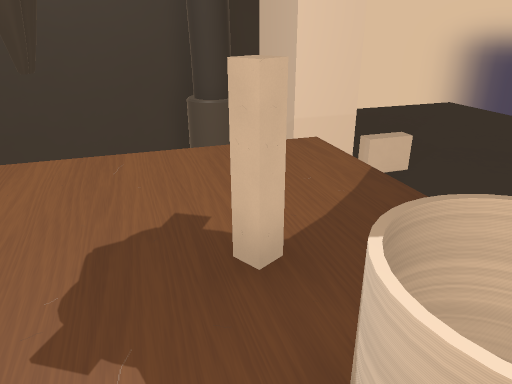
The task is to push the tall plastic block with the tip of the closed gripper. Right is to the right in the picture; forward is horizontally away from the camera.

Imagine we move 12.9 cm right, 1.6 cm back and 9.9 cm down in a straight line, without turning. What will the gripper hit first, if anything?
The tall plastic block
